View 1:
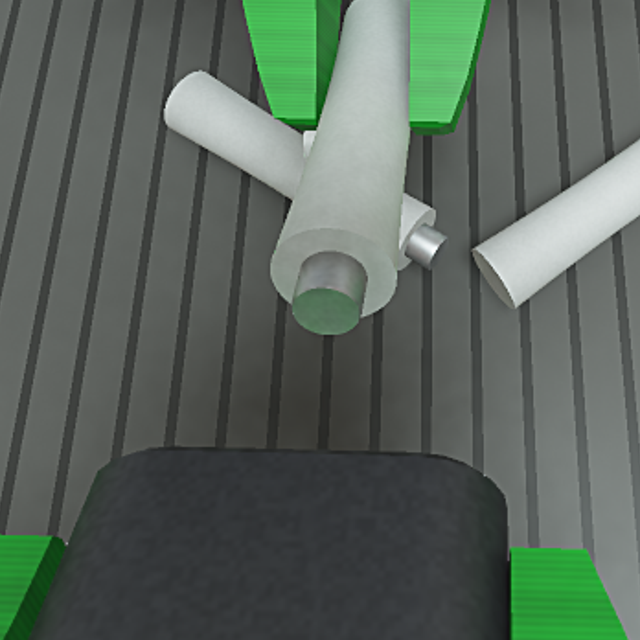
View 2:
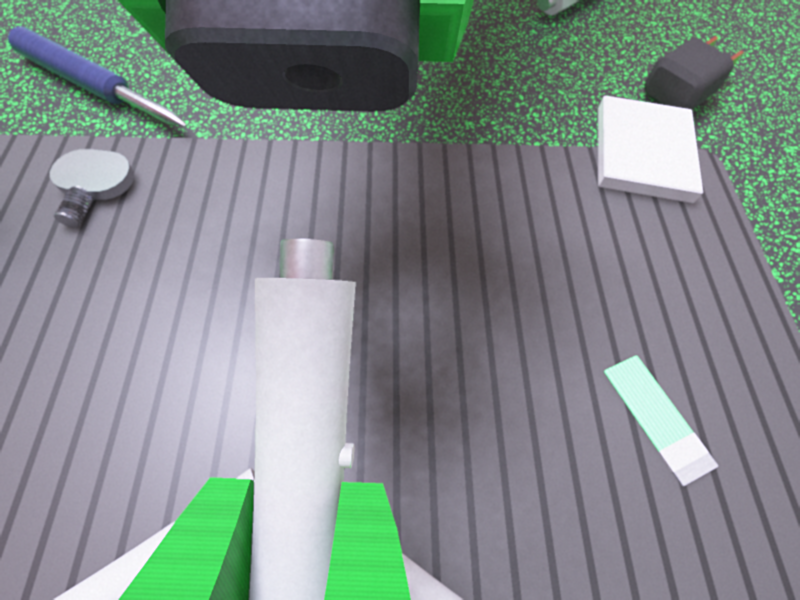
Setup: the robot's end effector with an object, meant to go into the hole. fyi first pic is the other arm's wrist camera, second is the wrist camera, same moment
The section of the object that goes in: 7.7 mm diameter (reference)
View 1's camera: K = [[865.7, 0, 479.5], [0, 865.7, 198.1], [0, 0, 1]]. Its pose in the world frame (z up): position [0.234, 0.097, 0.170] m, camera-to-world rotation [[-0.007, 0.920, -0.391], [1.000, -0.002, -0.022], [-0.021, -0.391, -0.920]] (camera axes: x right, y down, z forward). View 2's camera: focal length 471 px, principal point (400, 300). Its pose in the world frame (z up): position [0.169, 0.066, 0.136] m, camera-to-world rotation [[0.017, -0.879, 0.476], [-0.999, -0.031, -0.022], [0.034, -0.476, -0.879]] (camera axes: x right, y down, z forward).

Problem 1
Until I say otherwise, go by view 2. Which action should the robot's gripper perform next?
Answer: It's lined up and straight, so slide it straight in.
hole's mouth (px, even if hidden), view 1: (283, 511)
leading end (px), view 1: (326, 312)
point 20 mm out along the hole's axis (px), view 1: (320, 338)
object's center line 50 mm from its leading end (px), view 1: (376, 75)
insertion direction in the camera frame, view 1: [-0.02, 0.63, -0.78]
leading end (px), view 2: (307, 242)
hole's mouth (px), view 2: (312, 79)
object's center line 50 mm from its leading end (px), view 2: (296, 585)
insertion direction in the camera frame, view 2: [0.03, -1.00, 0.01]
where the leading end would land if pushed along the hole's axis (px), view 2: (312, 79)
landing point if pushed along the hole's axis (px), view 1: (283, 511)
